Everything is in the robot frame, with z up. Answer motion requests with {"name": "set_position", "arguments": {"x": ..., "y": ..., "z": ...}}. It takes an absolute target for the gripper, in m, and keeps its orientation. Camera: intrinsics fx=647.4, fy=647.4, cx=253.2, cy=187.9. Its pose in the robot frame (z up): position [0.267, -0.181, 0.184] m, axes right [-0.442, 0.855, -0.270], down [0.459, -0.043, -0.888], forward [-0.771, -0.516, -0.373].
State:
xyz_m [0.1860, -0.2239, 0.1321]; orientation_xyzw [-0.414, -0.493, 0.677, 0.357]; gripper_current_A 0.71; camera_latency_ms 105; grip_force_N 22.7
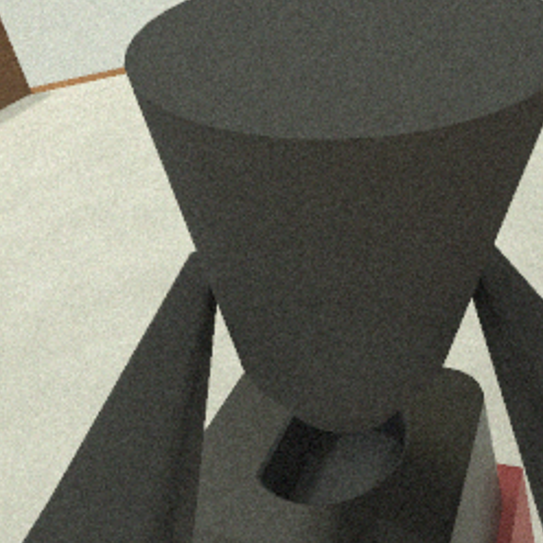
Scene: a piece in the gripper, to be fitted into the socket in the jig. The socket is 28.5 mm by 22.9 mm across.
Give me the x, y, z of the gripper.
[0.1860, -0.2239, 0.1321]
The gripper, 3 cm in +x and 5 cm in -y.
{"name": "set_position", "arguments": {"x": 0.2160, "y": -0.2739, "z": 0.1321}}
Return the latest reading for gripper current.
0.71 A
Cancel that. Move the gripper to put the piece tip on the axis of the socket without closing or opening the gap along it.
{"name": "set_position", "arguments": {"x": 0.1882, "y": -0.2288, "z": 0.1321}}
